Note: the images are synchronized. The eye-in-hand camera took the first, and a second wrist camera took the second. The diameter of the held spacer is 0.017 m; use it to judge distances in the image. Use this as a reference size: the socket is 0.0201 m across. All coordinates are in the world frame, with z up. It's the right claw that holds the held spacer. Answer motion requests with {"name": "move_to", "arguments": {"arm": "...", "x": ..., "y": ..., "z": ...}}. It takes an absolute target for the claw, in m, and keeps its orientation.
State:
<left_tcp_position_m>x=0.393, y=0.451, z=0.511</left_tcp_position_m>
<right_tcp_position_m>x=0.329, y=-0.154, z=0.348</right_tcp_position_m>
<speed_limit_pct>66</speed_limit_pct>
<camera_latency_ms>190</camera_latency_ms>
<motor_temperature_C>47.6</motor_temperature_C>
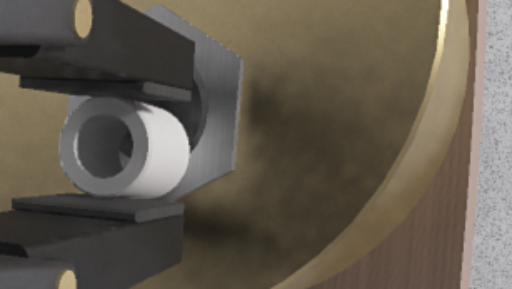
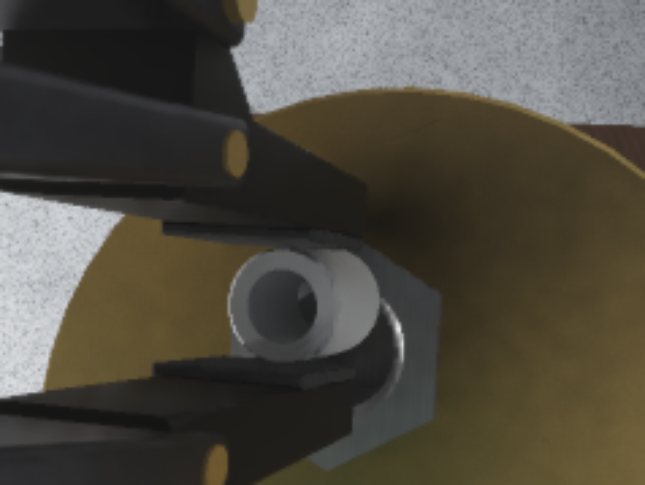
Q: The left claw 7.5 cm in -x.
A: {"name": "move_to", "arguments": {"arm": "left", "x": 0.318, "y": 0.451, "z": 0.511}}
